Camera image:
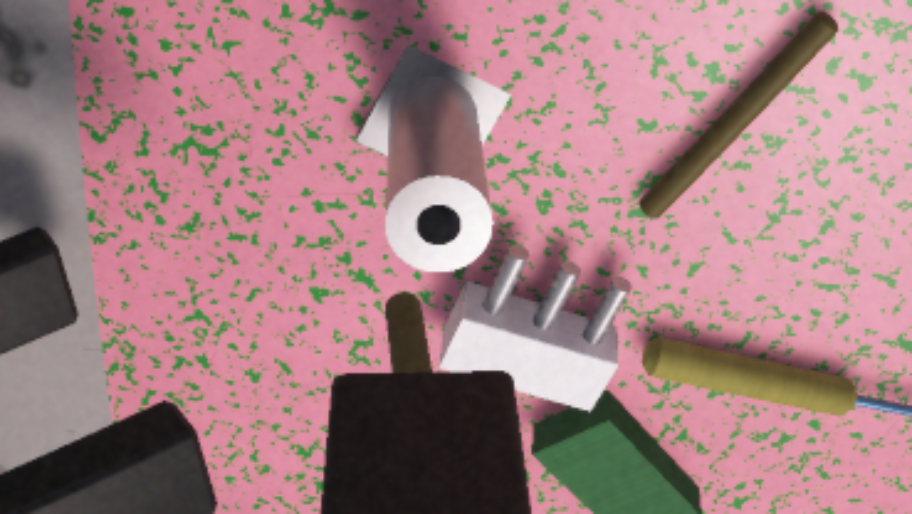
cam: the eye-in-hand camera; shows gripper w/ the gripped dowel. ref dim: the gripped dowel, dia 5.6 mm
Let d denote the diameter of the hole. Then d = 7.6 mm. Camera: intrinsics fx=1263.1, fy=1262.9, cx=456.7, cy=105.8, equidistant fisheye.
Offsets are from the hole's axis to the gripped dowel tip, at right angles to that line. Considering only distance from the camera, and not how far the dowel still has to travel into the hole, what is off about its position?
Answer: It is too far from the camera

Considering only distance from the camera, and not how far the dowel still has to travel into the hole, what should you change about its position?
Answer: Move it closer to the camera

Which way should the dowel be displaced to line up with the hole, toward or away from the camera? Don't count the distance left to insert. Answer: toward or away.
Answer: toward

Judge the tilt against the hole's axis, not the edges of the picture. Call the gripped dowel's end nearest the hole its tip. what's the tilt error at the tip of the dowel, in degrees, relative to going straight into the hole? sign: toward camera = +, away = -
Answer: -2°

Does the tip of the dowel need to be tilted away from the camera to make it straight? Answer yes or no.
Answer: no

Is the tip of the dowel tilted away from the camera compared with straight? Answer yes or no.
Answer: yes

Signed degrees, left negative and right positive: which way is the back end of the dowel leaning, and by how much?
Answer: +4°

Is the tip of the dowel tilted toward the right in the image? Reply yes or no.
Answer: no

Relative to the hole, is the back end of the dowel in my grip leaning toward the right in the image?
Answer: Yes

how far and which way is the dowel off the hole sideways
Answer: 6 mm left

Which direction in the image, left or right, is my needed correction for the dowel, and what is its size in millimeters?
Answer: Right, 6 mm

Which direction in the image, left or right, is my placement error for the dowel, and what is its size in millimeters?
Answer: Left, 6 mm
